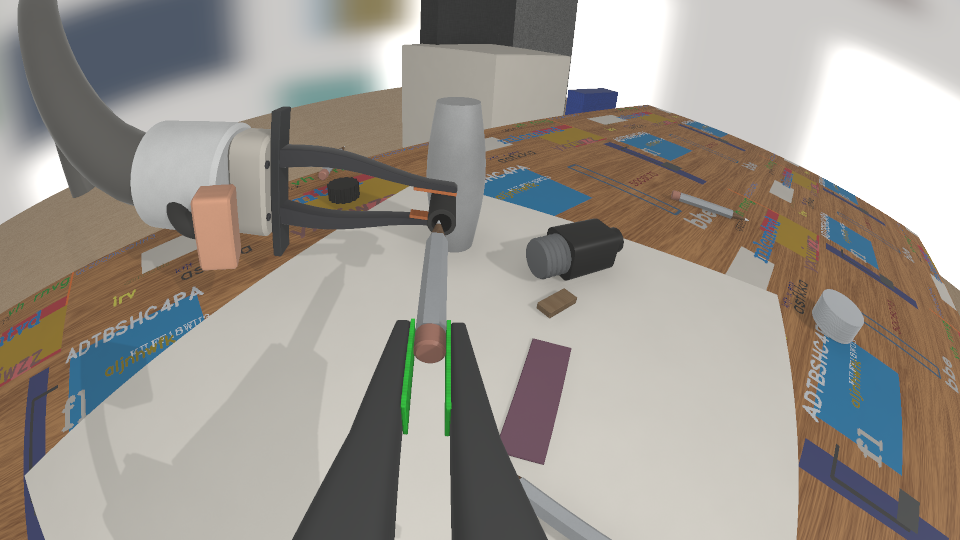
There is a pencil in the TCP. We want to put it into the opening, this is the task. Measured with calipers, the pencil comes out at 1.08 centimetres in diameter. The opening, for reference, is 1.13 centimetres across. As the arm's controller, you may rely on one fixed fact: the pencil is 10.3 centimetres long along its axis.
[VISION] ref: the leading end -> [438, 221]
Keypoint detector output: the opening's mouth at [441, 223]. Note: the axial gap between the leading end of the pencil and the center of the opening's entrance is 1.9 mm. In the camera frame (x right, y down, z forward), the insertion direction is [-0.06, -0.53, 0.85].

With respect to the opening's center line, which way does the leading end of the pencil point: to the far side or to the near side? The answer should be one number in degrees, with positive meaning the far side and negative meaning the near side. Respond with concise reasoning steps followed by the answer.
If it were straight, the pencil would be seen about 25° from end-on
It's seen about 25° from end-on
Its tail end leans 25 - 25 = 0°
Final answer: 0
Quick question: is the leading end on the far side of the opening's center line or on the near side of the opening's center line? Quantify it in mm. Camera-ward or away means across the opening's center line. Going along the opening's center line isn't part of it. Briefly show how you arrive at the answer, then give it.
Leading end at [438, 221], opening at [441, 223]
Gap along the axis ≈ 1.9 mm
Pushed straight in, it lands at [438, 219]
Its miss has a component of 3.1 px to the near side
Scale that way ≈ 1.64 px/mm
Offset = 3.1 / 1.64 = 1.9 mm
Final answer: Near side, 1.9 mm
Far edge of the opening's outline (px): [440, 232]
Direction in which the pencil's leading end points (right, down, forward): [-0.06, -0.53, 0.85]
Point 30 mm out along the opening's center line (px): [439, 249]
